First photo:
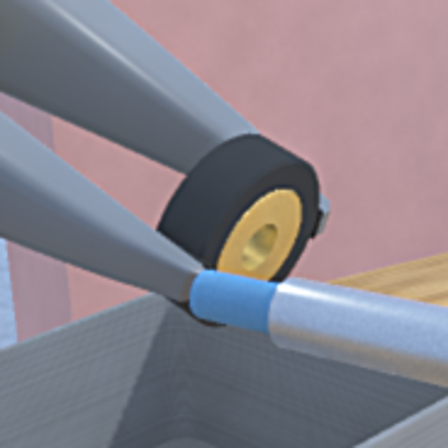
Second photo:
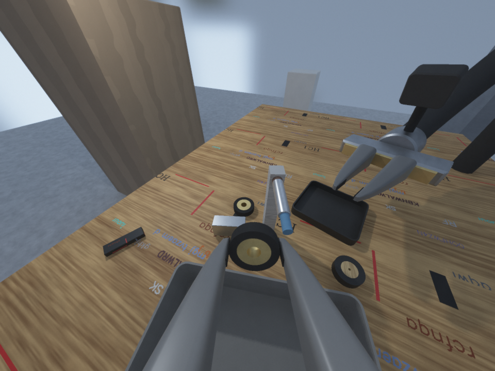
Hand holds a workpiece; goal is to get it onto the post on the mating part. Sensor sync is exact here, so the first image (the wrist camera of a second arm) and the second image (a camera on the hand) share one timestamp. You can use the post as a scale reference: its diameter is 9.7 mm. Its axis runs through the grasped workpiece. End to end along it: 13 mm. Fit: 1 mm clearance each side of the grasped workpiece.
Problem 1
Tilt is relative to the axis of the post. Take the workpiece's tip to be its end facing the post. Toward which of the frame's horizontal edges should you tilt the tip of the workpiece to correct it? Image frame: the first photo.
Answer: Toward the top edge
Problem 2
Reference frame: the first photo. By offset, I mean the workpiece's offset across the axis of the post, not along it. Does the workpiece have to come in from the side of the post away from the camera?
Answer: Yes
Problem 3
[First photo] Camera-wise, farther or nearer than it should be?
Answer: Farther
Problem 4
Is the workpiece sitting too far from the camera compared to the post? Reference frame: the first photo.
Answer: Yes
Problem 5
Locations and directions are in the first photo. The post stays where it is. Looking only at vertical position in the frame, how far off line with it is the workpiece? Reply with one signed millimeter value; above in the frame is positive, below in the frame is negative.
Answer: +11.8 mm
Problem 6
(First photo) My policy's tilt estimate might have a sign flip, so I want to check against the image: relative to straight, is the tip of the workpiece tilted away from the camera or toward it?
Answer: The tip is tilted away from the camera.
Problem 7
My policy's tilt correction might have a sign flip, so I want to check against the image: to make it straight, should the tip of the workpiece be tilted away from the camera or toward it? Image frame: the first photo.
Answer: The tip should be tilted toward the camera.
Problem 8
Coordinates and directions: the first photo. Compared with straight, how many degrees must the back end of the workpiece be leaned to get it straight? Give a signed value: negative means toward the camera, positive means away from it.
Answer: +4.1°
